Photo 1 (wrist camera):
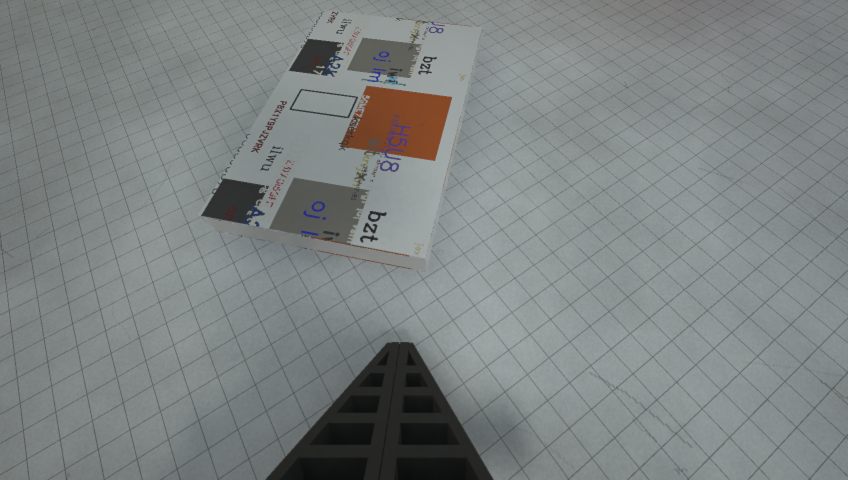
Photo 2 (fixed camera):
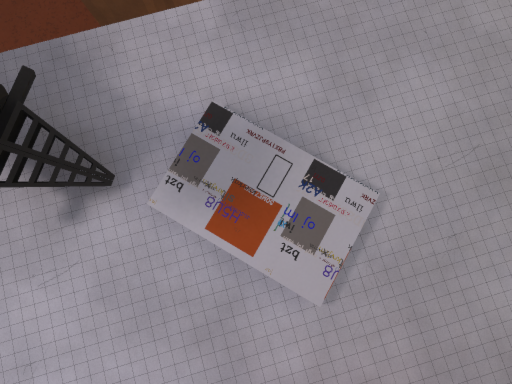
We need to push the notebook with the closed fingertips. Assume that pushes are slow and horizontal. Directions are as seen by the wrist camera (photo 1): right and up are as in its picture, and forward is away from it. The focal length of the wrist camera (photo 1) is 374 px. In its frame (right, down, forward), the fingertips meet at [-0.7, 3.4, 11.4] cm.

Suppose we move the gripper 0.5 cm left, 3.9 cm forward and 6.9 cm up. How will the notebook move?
It slides, and turns counterclockwise by about 10° (seen from above).

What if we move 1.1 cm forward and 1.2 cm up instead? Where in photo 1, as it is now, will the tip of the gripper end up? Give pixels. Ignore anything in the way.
[402, 304]

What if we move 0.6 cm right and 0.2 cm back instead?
[420, 353]
